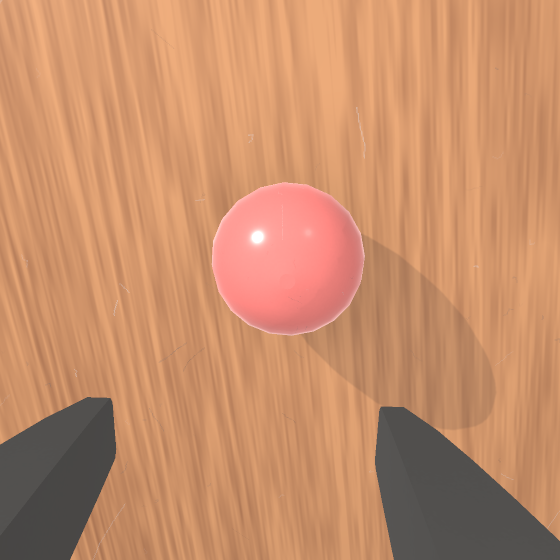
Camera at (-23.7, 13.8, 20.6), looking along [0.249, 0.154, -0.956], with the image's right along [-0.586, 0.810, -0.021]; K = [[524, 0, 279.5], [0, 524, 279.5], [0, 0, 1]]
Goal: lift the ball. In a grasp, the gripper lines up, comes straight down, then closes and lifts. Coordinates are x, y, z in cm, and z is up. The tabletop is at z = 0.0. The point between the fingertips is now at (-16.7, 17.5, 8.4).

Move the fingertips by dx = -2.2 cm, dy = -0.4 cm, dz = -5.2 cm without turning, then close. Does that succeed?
Yes.
